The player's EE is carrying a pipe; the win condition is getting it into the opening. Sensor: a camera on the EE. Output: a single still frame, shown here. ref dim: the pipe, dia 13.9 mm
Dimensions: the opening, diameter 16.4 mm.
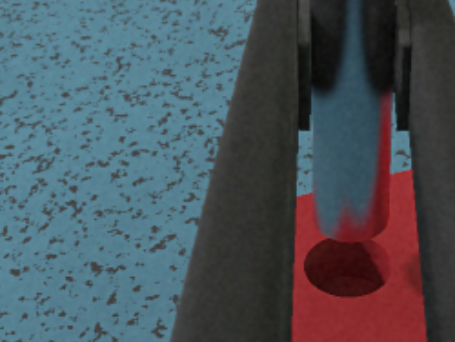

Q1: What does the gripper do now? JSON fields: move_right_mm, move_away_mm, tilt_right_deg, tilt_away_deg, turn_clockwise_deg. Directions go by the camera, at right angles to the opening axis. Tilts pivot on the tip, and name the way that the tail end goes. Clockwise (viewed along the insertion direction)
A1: {"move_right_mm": -0.4, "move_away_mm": -0.7, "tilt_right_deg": 0, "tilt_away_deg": 0, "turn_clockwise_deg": 0}
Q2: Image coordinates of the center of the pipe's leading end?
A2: (350, 216)
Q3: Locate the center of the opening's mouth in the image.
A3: (348, 265)
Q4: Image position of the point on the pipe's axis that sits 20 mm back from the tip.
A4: (351, 126)
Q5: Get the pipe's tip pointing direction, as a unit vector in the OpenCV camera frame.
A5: [0.00, 0.87, 0.49]
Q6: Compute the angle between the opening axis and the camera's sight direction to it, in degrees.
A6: 46.7
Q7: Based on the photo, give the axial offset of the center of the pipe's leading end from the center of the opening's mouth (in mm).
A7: 11.2
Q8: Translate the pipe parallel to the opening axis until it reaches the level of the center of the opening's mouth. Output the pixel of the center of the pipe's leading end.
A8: (350, 262)
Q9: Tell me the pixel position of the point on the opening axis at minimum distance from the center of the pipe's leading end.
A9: (348, 218)
